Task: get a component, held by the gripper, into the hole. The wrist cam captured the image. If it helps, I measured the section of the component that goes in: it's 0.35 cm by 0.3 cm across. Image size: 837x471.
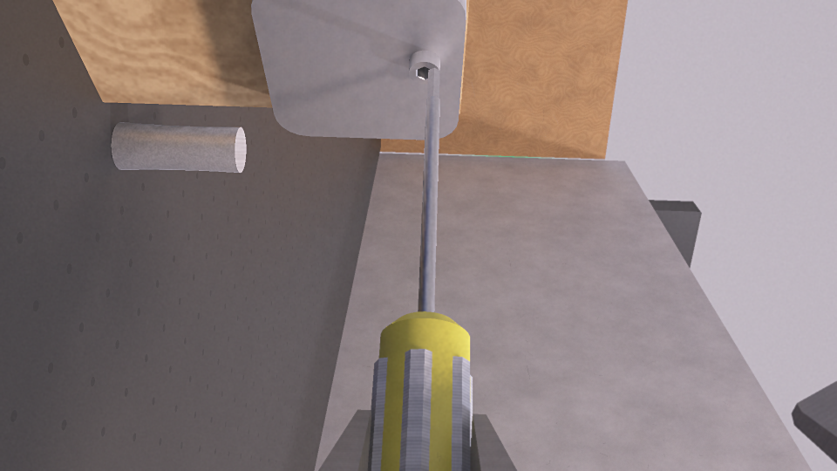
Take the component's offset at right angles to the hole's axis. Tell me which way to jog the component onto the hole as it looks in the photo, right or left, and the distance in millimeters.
Left, 3 millimeters

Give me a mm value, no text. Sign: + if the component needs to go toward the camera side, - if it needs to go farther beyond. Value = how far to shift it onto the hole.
-2

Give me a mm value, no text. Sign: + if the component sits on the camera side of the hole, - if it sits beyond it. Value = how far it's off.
2

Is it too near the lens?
Yes
